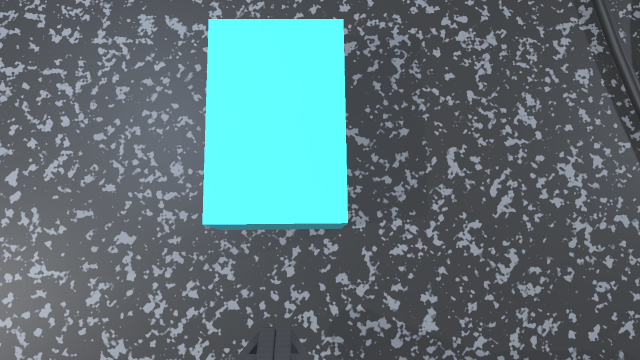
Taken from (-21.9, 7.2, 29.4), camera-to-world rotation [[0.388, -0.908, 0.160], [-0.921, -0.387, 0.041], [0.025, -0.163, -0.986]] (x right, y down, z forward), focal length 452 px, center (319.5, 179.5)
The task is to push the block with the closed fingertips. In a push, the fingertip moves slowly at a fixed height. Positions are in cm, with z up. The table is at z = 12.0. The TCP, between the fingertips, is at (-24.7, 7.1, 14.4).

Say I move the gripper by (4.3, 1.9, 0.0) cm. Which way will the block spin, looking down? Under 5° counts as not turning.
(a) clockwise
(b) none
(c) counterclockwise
b
